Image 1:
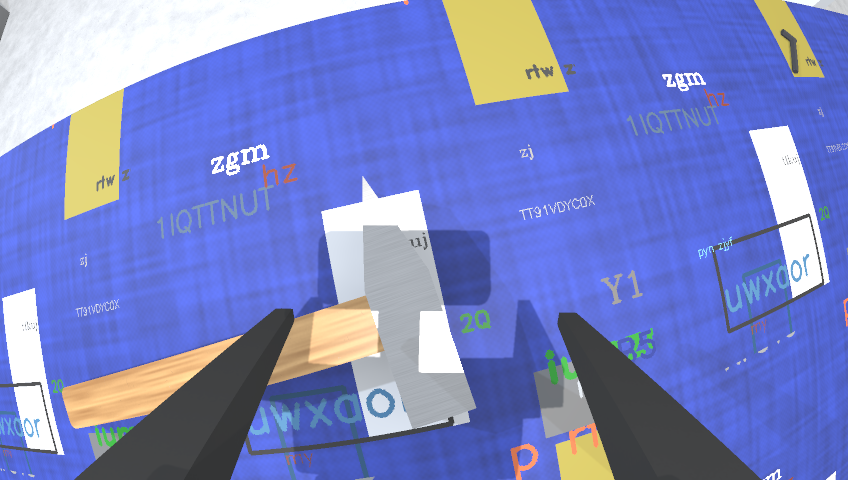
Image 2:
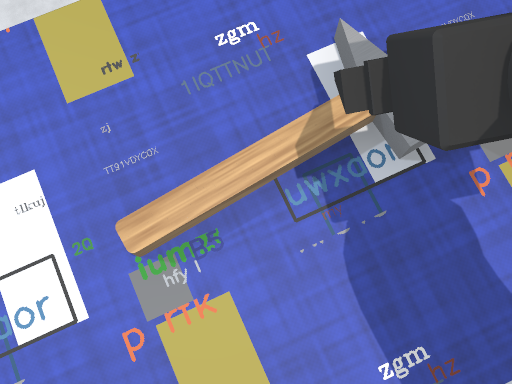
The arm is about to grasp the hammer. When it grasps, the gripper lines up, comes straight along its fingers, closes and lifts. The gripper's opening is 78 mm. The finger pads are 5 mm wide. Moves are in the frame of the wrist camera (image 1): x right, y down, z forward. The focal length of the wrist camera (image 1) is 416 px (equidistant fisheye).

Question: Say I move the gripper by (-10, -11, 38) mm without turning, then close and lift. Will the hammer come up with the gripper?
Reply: Yes.
